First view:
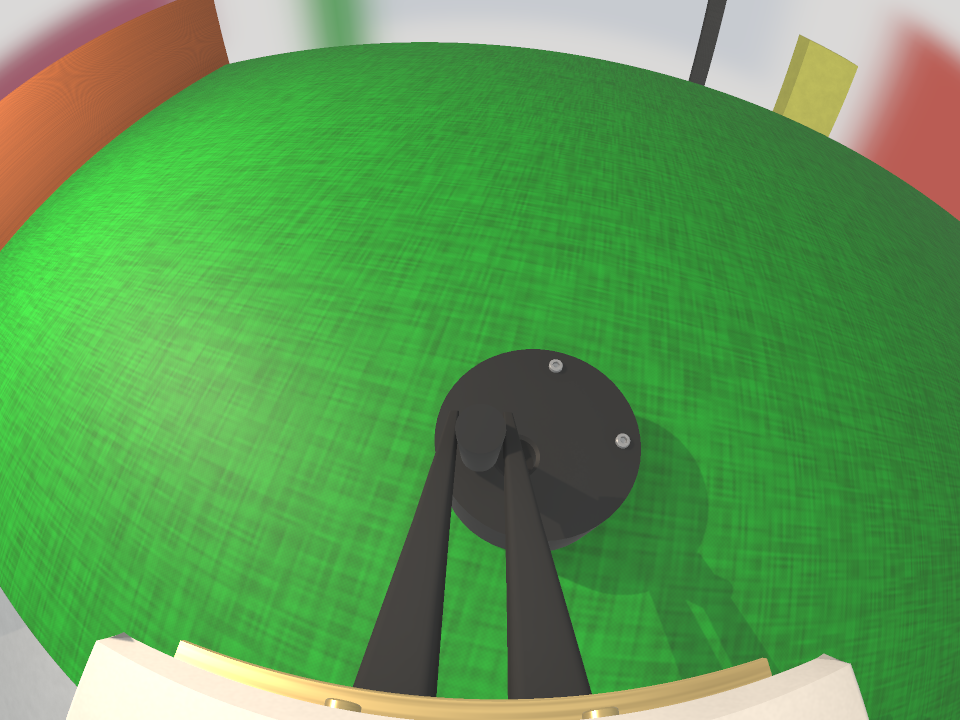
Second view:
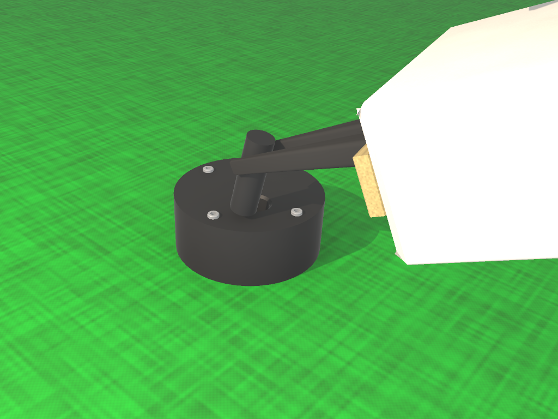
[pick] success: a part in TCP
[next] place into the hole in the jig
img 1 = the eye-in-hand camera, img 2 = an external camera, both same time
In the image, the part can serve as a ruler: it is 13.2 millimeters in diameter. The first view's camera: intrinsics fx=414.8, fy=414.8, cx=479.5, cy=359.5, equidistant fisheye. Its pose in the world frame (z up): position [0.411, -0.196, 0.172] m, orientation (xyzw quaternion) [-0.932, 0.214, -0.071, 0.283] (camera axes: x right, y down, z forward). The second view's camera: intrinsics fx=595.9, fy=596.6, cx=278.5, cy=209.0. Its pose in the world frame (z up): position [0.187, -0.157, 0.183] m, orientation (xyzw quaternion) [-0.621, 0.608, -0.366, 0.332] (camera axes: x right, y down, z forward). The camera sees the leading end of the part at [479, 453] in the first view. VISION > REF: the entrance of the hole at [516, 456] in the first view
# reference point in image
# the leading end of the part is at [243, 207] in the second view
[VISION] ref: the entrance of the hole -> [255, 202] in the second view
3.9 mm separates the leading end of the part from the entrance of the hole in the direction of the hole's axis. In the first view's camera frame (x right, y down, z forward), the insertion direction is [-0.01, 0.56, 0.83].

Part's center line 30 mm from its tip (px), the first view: [480, 435]
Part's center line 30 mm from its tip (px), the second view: [256, 155]
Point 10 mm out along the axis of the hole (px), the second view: [255, 185]
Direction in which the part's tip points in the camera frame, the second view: [-0.23, 0.79, 0.57]
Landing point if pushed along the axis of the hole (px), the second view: [243, 214]
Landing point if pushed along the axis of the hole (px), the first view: [479, 457]
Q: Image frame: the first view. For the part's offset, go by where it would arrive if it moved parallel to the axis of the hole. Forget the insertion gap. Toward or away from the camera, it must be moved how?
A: Away from the camera
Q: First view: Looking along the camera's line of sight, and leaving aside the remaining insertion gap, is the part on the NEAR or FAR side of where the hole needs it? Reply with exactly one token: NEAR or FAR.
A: NEAR
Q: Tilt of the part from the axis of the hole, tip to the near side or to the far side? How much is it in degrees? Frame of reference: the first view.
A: Far side, 12°
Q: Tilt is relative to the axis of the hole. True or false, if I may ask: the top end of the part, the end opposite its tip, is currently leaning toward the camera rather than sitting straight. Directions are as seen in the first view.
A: True
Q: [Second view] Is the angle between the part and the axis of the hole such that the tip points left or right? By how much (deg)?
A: Left, 10°
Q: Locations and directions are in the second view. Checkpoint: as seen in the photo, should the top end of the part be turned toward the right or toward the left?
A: left
